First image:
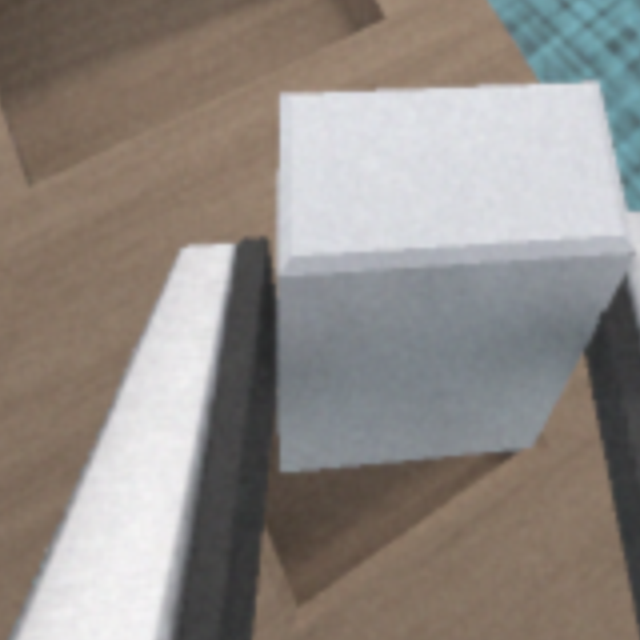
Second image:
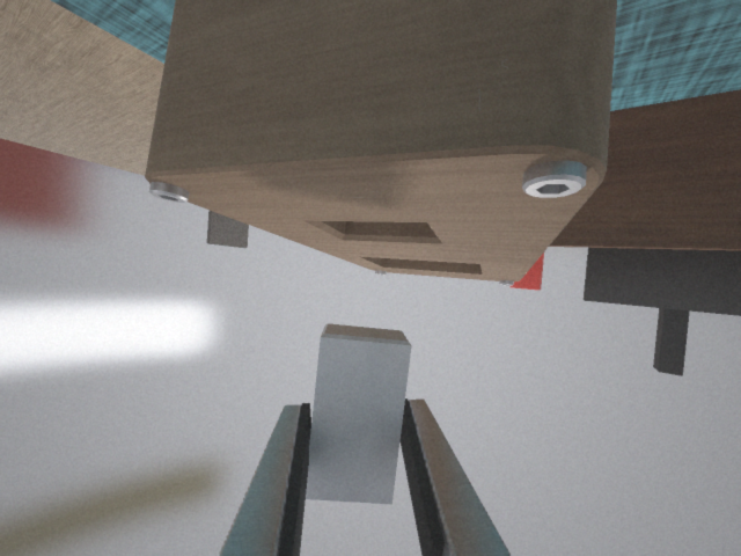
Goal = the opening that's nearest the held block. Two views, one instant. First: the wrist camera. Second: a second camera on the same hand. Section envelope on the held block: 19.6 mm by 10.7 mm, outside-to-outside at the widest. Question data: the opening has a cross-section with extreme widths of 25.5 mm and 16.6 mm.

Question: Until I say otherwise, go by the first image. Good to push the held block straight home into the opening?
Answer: No. Tilt the held block's back end 8 deg toward the bottom of the picture, pivoting on its leading end. Twist it 26 deg anticlockwise, as seen from its back end. Then guide it straight in.
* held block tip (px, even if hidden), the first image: (402, 388)
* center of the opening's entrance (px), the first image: (380, 433)
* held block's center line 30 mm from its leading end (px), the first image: (439, 225)
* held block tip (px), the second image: (365, 331)
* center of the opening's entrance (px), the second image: (376, 232)
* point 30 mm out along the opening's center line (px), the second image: (361, 361)
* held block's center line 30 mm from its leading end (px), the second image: (352, 455)
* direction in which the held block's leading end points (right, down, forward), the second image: [0.11, -0.99, -0.07]
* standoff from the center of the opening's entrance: 23.2 mm
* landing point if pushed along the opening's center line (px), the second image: (377, 233)
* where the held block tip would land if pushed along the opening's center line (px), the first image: (379, 430)
